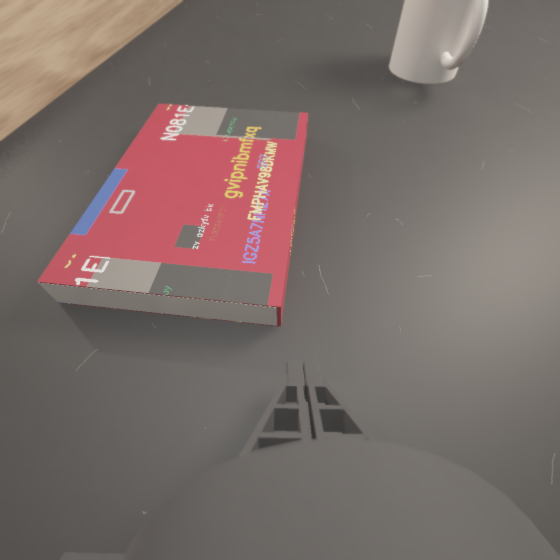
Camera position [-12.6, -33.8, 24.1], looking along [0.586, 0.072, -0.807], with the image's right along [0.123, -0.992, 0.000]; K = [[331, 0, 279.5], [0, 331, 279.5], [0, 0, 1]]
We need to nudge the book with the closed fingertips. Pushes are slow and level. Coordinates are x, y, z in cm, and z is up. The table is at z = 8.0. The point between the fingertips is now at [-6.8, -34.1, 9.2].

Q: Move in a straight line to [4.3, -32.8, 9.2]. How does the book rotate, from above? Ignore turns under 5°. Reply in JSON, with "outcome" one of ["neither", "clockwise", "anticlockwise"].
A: {"outcome": "neither"}

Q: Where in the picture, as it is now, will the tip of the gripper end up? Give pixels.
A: [296, 206]

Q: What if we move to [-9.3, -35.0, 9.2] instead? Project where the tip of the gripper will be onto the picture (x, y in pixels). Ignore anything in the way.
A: [318, 429]
